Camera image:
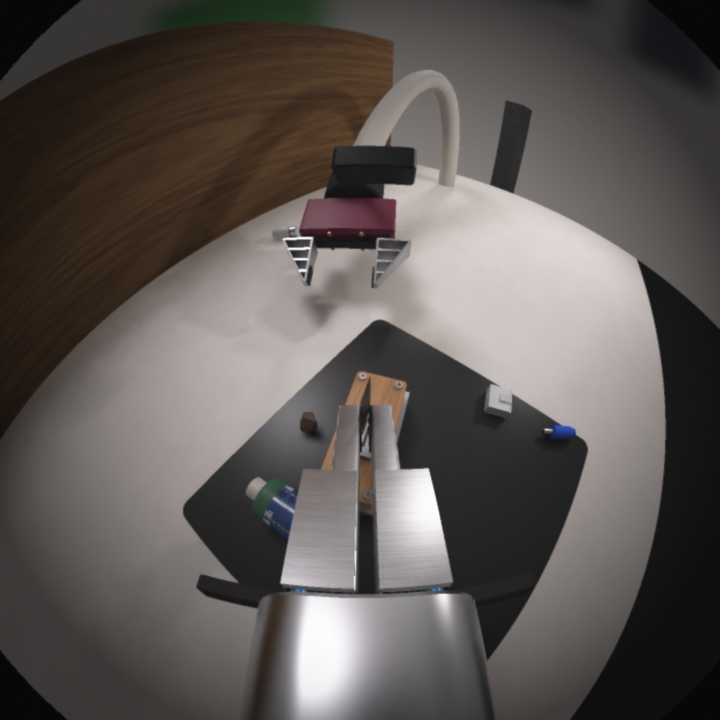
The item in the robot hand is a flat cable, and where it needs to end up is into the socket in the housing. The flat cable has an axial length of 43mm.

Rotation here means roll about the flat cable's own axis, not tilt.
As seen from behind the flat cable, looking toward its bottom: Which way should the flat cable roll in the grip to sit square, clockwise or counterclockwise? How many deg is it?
Counterclockwise, 17.7 degrees
